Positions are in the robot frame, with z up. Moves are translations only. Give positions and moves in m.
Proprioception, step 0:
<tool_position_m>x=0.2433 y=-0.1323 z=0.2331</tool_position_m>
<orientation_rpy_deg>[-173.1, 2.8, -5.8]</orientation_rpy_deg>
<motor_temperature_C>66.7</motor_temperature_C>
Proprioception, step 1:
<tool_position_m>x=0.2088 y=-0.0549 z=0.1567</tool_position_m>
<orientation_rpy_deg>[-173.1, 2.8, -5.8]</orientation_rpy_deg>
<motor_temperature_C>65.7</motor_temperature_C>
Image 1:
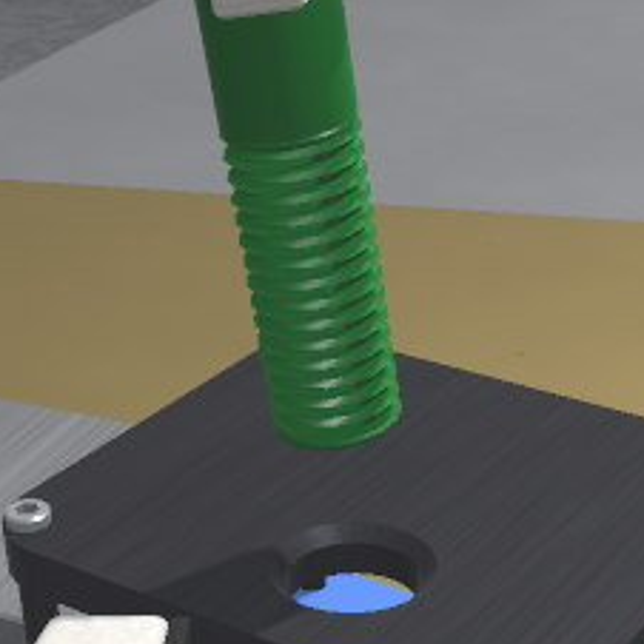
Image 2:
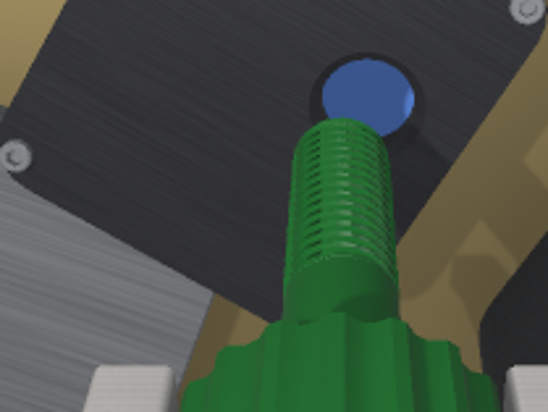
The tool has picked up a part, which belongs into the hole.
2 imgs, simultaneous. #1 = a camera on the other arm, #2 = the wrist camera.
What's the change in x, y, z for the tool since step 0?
x=-0.0345 y=0.0774 z=-0.0764
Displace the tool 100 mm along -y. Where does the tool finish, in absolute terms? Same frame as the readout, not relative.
x=0.2088 y=-0.1549 z=0.1567
